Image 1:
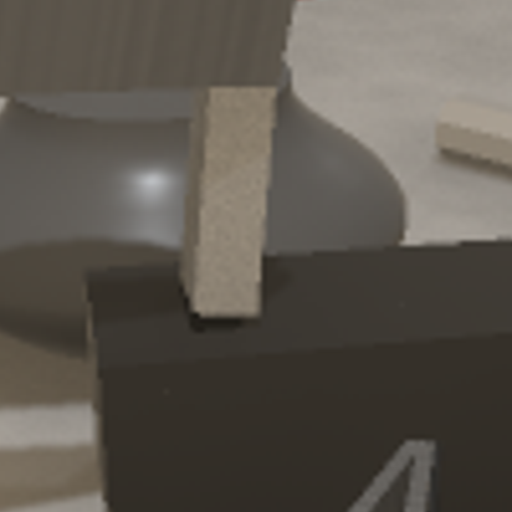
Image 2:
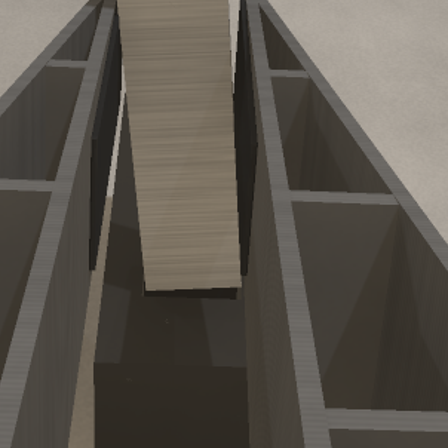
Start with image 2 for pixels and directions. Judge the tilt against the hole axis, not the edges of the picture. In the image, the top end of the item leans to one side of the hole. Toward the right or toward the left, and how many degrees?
Toward the left, 6.2°

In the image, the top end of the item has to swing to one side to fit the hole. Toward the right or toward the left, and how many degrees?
Toward the right, 6.2°

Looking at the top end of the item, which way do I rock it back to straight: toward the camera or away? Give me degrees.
Toward the camera, 5.5°
